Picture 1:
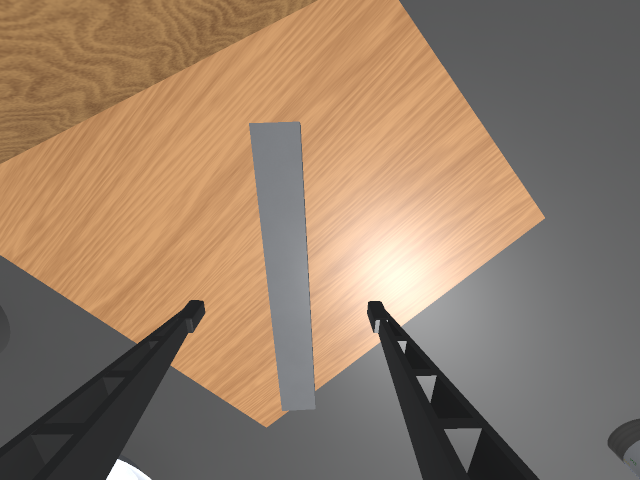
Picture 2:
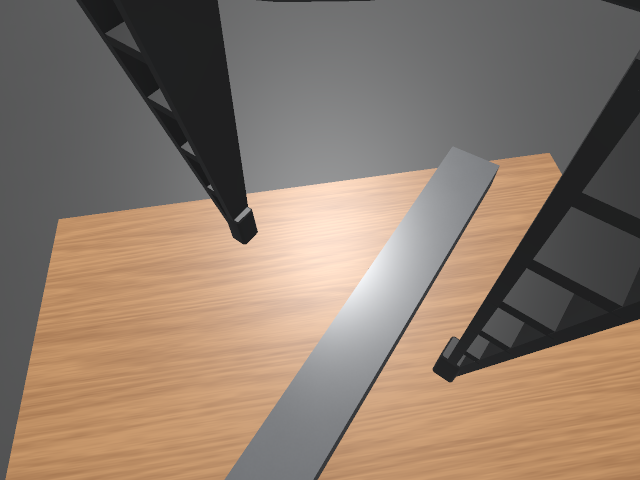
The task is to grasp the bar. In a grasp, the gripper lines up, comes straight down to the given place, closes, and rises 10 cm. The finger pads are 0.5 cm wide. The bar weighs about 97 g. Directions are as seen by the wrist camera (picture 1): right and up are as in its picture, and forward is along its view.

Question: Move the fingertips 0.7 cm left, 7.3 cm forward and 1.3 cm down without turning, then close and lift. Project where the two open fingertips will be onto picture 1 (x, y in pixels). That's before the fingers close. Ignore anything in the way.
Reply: [238, 299] and [340, 300]

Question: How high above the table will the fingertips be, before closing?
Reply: 0.8 cm

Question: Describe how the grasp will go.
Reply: It's held firmly, and lifts cleanly.

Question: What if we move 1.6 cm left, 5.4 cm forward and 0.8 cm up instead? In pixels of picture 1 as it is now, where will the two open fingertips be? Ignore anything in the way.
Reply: [216, 275] and [329, 276]

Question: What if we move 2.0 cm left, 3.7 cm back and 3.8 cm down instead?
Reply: [92, 453] and [327, 449]

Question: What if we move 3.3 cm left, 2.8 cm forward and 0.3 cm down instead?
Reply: [168, 300] and [301, 300]

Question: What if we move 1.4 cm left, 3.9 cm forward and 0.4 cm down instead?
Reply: [210, 297] and [333, 298]
